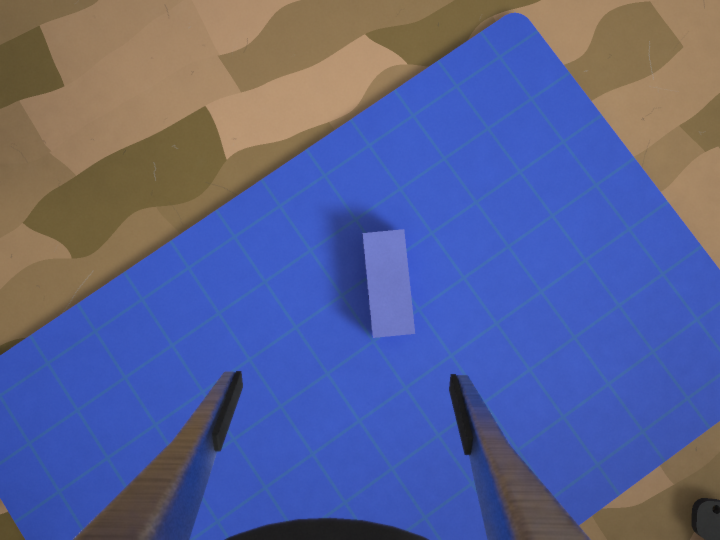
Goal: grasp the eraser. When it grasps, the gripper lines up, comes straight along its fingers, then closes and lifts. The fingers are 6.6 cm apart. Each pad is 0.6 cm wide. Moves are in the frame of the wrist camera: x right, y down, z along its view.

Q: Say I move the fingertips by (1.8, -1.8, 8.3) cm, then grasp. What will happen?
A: It's held firmly, and lifts cleanly.

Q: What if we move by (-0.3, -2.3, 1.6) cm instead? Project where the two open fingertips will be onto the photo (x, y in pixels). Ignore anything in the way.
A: (245, 301) and (433, 304)

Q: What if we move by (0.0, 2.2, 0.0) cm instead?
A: (242, 447) and (449, 450)

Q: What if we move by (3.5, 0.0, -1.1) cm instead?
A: (351, 386) and (574, 389)

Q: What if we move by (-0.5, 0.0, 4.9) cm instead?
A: (258, 353) and (416, 355)

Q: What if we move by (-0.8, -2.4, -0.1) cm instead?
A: (215, 303) and (423, 306)

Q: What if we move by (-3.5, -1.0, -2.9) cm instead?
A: (81, 365) and (335, 368)

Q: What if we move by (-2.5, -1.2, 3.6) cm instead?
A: (200, 327) and (369, 329)
